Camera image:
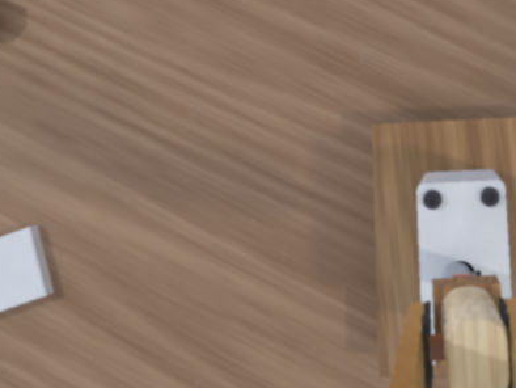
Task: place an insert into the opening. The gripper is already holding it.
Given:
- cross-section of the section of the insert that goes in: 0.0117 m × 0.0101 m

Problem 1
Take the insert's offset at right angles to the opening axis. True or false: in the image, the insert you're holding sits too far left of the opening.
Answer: True
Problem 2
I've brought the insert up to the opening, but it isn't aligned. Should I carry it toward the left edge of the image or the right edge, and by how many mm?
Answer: The right edge, 1.4 mm
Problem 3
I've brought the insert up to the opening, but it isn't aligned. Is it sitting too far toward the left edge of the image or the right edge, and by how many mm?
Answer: The left edge, 1.4 mm
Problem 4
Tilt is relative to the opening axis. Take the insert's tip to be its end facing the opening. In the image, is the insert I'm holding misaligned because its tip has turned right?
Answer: No
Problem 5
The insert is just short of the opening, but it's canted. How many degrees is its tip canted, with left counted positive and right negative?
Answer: +4°
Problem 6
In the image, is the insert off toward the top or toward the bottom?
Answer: Top
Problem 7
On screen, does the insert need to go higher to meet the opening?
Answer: No
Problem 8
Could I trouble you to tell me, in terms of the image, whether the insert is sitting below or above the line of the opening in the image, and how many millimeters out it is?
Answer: Above, 1.0 mm
